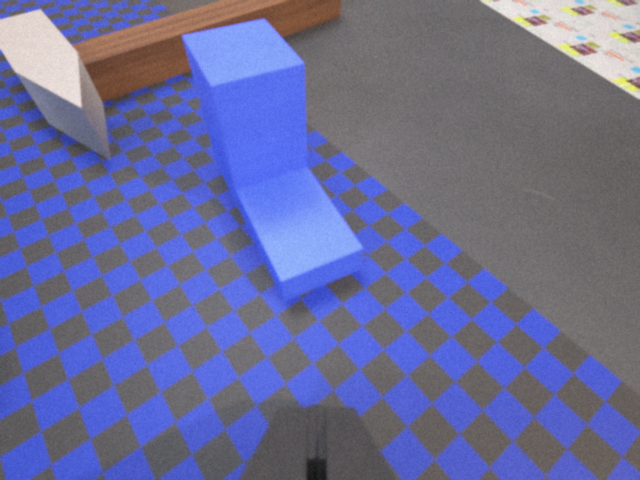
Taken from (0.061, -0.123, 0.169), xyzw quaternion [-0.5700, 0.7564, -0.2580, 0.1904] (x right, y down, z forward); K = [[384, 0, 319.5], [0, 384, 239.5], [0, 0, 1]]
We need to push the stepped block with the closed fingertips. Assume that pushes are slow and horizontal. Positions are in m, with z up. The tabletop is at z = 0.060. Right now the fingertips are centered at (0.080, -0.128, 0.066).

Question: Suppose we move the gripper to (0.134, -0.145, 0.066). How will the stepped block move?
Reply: It slides, and turns counterclockwise by about 5° (seen from above).

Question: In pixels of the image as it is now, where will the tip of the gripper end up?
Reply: (321, 246)

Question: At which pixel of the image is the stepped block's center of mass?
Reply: (262, 146)

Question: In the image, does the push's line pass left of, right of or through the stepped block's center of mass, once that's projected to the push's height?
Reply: Right of it

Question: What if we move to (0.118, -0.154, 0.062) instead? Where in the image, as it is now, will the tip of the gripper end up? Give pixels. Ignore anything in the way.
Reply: (362, 284)

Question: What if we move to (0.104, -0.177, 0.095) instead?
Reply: (483, 238)

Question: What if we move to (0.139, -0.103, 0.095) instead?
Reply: (165, 199)

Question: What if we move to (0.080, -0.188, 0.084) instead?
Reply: (562, 337)

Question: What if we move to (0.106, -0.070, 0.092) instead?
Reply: (10, 356)

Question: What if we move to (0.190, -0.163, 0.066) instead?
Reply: (326, 134)
